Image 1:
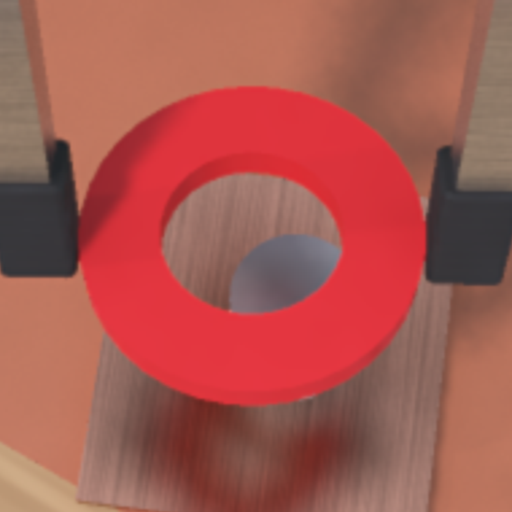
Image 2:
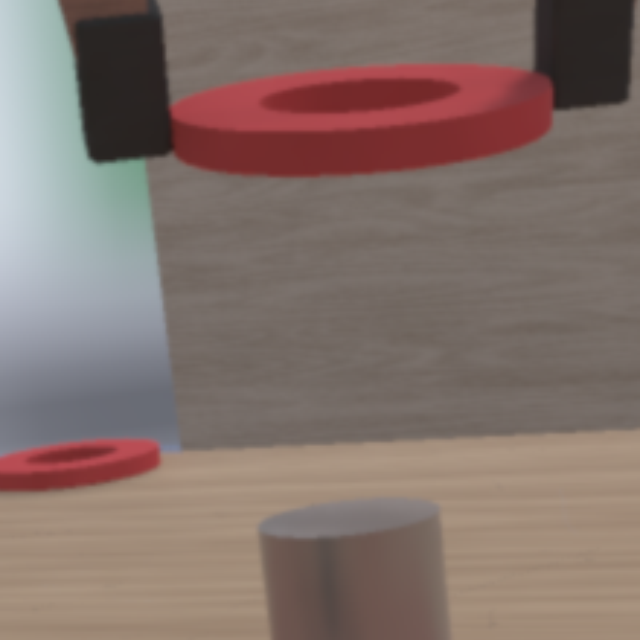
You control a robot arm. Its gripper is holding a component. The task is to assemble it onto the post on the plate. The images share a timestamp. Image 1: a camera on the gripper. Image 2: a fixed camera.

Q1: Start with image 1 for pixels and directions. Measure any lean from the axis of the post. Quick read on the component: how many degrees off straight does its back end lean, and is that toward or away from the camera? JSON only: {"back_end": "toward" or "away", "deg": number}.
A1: {"back_end": "away", "deg": 10}

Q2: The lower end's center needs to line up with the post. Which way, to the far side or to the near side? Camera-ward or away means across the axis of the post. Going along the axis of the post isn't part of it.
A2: far side

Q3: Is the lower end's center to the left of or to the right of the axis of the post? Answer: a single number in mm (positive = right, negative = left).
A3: -6.3

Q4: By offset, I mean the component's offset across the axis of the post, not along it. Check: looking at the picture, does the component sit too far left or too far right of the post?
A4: Too far left

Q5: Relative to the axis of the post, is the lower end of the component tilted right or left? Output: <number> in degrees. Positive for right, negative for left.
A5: 1
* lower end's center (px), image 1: (252, 249)
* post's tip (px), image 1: (296, 297)
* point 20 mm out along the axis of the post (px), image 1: (301, 252)
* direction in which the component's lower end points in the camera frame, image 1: [0.00, 0.38, 0.93]
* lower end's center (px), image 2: (361, 138)
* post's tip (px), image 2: (348, 516)
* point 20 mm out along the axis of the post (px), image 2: (328, 331)
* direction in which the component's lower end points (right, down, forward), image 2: [0.08, 0.91, 0.41]
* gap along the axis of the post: 39.2 mm
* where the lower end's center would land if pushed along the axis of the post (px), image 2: (397, 499)
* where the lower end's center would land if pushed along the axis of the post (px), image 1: (250, 338)

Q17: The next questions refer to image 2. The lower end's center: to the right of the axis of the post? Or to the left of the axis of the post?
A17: right

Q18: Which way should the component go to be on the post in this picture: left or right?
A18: left
